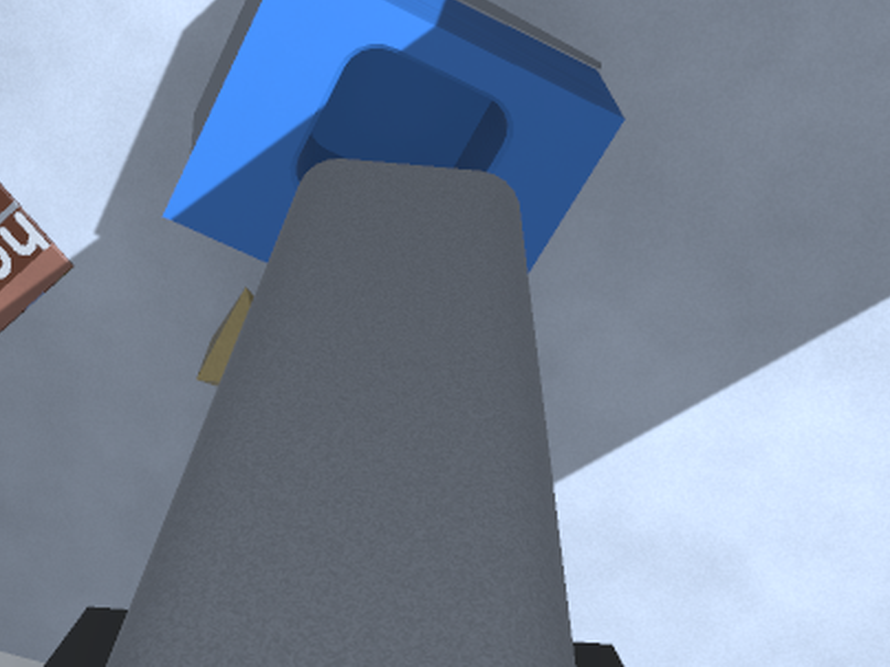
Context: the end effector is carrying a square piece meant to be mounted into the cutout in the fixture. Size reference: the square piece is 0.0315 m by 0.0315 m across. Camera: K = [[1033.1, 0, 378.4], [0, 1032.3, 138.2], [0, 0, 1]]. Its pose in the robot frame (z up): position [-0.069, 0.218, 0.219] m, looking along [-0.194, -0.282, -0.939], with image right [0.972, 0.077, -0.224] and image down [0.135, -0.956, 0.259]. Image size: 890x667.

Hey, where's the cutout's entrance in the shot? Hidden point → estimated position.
(400, 151)
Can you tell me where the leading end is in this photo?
(402, 266)
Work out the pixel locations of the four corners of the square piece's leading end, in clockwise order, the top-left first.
(298, 154), (524, 174), (501, 371), (290, 350)
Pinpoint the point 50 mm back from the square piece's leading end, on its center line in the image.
(373, 495)
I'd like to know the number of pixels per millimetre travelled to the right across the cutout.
5.5
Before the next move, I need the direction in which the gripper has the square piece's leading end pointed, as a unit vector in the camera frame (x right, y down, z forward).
[0.08, -0.34, 0.94]
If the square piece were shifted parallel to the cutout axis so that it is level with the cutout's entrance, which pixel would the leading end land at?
(404, 157)
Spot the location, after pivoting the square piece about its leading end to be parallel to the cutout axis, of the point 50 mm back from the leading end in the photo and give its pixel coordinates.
(399, 506)
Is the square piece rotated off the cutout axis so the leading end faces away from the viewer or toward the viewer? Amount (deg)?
away, 1 degree
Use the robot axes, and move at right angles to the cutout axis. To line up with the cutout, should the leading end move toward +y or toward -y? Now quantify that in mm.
+y, 1 mm
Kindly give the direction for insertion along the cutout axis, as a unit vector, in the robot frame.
[-0.20, 0.08, -0.98]
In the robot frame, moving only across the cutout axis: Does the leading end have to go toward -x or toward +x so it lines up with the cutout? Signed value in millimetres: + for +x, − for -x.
-1
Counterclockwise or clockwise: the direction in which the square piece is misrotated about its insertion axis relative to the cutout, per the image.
counterclockwise
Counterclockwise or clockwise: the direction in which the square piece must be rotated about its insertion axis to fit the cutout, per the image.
clockwise
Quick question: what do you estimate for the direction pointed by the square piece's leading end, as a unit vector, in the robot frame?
[-0.15, 0.06, -0.99]
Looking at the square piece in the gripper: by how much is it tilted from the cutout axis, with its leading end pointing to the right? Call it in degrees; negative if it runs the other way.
3
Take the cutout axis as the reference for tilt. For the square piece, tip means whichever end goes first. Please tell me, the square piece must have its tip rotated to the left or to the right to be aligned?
To the left.
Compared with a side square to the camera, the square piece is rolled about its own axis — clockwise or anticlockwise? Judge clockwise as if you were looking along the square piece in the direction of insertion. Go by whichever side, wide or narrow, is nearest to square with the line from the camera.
anticlockwise
